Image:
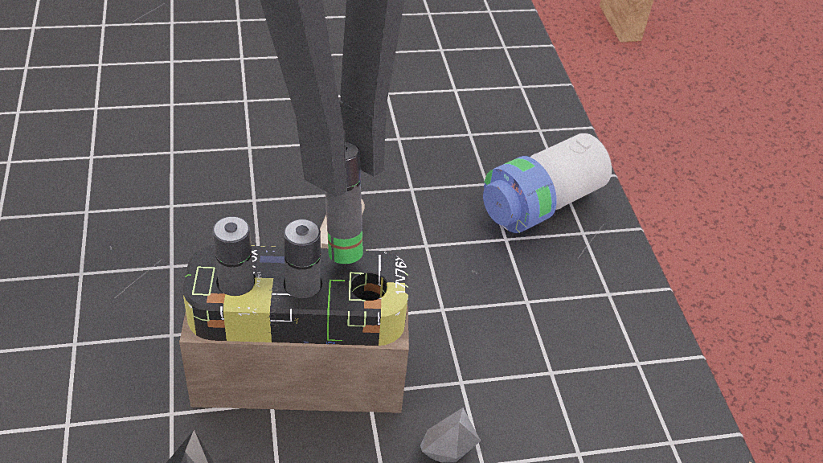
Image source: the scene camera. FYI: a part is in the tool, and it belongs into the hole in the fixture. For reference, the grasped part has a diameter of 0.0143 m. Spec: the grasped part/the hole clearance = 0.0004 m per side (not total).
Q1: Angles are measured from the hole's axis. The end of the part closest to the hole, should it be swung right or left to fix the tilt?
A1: It should be swung left.
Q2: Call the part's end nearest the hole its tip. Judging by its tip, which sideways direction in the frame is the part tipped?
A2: Right
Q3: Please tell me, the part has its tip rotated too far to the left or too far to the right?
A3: Too far to the right.
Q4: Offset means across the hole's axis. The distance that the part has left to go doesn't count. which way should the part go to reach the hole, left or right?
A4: right
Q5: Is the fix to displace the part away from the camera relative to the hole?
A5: No
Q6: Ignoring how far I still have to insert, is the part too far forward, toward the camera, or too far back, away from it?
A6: It's too far back.
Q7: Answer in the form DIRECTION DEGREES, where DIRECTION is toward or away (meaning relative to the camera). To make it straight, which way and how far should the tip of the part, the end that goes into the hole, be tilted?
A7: away 10.2
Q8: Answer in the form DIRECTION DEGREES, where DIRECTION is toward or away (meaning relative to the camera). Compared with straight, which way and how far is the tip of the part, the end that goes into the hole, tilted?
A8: toward 10.2
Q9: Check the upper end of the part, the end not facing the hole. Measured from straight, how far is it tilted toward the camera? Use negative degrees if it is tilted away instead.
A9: -10.2°
